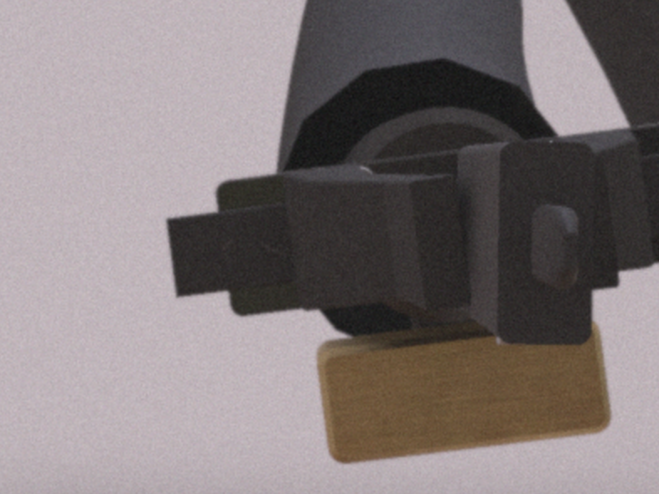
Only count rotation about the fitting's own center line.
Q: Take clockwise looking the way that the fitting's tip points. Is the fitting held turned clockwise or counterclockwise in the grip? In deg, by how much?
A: Counterclockwise, 8°
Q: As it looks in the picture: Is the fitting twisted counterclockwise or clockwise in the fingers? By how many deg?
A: Clockwise, 8°
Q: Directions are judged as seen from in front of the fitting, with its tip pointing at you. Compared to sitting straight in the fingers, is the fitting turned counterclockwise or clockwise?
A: Clockwise
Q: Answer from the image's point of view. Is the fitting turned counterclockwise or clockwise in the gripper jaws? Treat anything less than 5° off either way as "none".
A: Clockwise
